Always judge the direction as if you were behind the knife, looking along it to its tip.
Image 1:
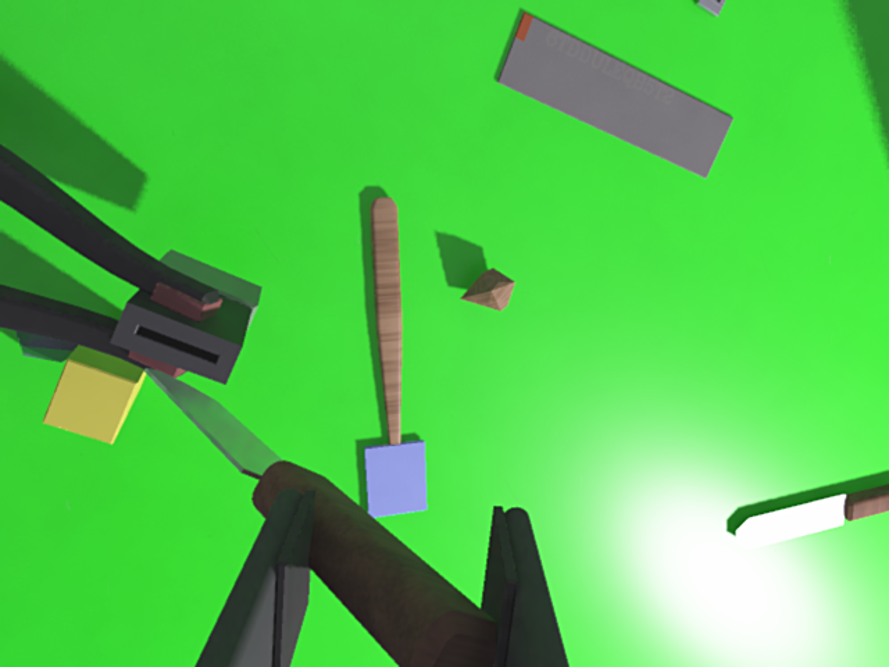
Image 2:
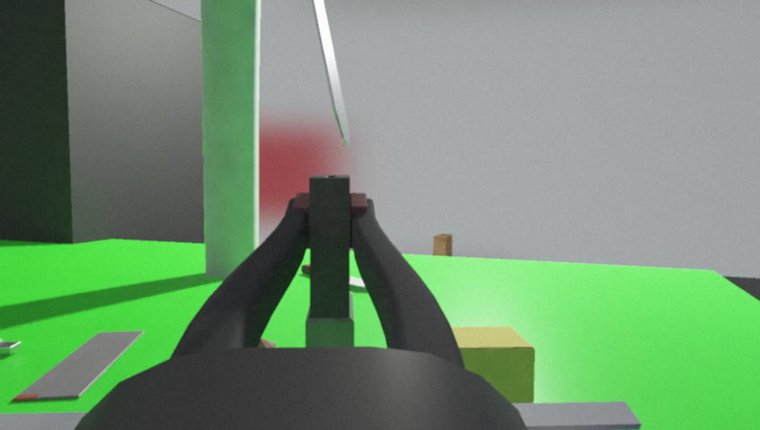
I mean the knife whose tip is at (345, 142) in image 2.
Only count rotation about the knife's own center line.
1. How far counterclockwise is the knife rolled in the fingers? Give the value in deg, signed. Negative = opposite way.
-31
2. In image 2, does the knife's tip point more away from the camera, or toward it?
toward
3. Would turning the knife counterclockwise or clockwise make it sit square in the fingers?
counterclockwise
